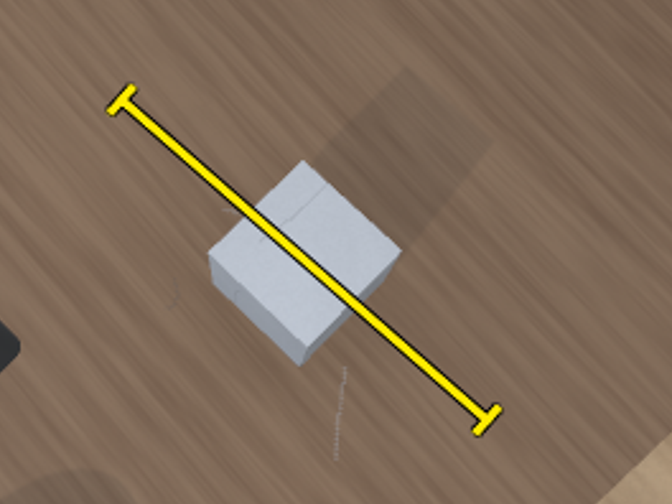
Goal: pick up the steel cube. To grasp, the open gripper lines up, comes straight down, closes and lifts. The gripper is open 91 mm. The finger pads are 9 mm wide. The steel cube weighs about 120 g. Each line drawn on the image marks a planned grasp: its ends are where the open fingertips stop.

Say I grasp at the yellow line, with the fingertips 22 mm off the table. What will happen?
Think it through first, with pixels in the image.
Open fingertips: (121, 99) and (487, 420)
Way in: clear.
The fingers overlap it by 3 mm from their tips.
Width at the pads: 24 mm
Once gripped, the pads press on it head-on.
Weight: about 120 g
Center of mass: (301, 268), 0 mm horizontally from the middle of where it's gripped
The pads can hold that.
Answer: It's held firmly, and lifts cleanly.
